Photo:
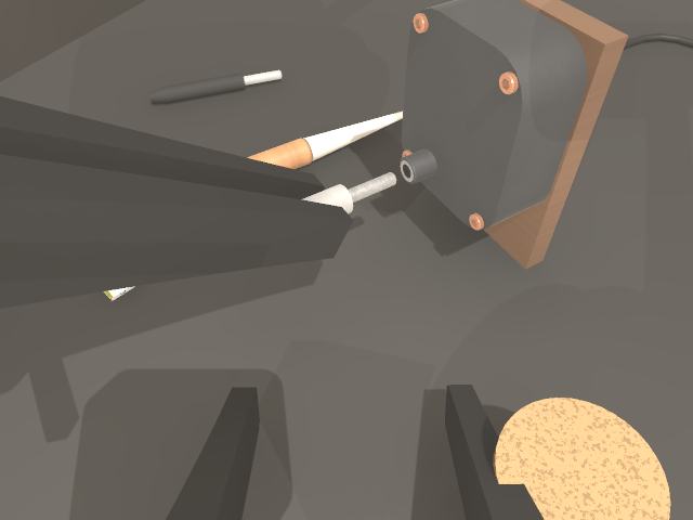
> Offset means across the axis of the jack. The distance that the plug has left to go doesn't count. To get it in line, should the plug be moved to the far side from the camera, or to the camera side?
To the far side from the camera, 4.2 mm.

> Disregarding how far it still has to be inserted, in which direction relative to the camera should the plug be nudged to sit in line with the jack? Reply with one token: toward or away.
away

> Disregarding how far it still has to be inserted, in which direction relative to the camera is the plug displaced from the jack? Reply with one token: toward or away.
toward

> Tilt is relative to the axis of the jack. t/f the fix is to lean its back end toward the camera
false

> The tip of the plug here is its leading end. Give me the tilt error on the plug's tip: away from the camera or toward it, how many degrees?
Away from the camera, 7°

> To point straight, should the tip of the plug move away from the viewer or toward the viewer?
toward
